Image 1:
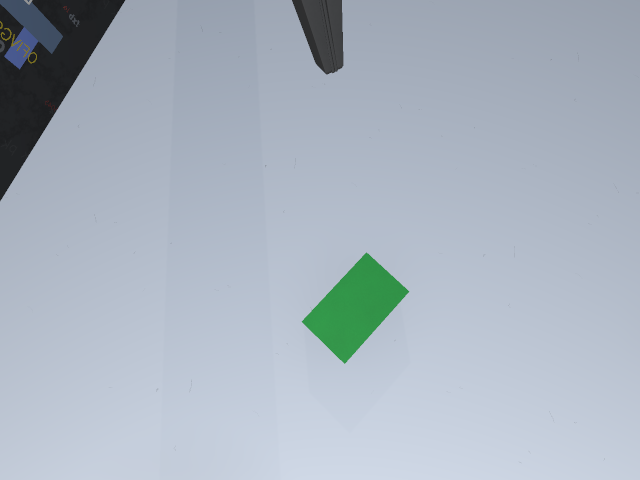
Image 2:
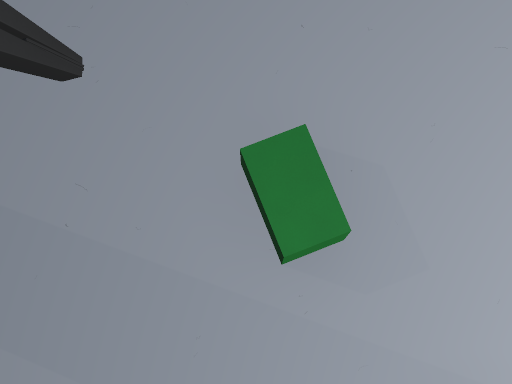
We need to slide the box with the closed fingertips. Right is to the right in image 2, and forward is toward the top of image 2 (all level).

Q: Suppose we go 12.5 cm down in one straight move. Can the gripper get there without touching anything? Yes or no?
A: Yes
